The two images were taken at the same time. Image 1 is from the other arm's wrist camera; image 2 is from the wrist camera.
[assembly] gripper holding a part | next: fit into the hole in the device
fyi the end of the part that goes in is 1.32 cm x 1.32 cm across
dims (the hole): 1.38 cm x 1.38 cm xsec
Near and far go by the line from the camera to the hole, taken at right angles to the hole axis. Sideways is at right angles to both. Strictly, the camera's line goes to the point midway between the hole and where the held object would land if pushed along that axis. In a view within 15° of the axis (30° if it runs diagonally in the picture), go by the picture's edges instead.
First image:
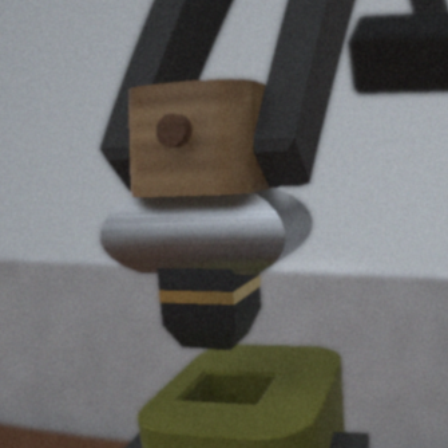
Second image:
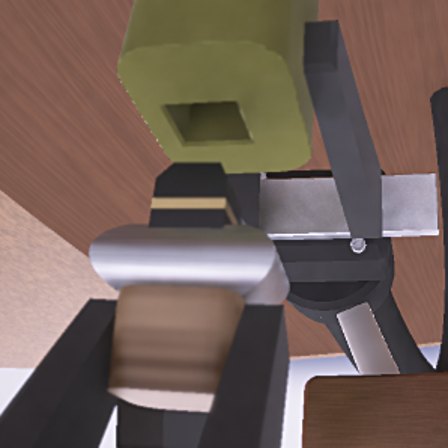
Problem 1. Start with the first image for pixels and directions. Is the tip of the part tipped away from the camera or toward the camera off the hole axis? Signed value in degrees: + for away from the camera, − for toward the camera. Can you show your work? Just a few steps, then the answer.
If it were straight, the part would be seen about 73° from end-on
It's seen about 73° from end-on
Its back end leans 73 - 73 = 0°
=> 0

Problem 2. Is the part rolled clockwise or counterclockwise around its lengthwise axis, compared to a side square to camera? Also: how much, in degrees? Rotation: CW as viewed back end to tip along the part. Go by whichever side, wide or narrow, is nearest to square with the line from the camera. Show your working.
Across its tip, its midline runs from [192, 339] to [239, 342]
Square to the camera, that would run from [190, 343] to [241, 338]
So it's rolled about 24° clockwise
=> Clockwise, 24°

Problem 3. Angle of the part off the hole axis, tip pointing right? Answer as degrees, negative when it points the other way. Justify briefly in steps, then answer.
Tip at [215, 341]
30 mm back along its center line: [204, 162]
If it were straight, that would be at [204, 162]
The difference has a component of 0.0 px left
At about 6.04 px/mm, that's 0.0 / 6.04 = 0.0 mm
Its back end leans asin(0.0 / 30) = 0° that way
=> 0

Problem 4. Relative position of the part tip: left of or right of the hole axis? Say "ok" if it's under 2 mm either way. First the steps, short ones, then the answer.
Tip at [215, 341], hole at [228, 386]
Gap along the axis ≈ 9.1 mm
Pushed straight in, it lands at [221, 390]
Its miss has a component of 8.1 px left
Scale that way ≈ 5.56 px/mm
Offset = 8.1 / 5.56 = 1.5 mm
=> ok

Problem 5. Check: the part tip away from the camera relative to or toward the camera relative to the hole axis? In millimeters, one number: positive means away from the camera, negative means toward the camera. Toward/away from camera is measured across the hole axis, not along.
-1.9

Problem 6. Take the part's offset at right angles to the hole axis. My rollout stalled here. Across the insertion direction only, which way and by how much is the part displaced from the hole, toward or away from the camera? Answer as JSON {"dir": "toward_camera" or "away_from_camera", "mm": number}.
{"dir": "toward_camera", "mm": 1.9}
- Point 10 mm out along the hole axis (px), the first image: [223, 332]
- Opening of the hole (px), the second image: [208, 125]
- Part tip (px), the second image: [202, 173]
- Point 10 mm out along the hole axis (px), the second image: [202, 171]
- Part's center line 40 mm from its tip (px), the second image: [181, 389]
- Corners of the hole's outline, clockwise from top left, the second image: [163, 106], [235, 102], [251, 142], [184, 145]
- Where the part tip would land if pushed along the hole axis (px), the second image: [208, 131]

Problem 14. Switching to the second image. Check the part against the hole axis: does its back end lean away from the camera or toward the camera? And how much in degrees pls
0°

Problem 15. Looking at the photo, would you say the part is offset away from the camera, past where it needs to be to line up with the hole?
Yes
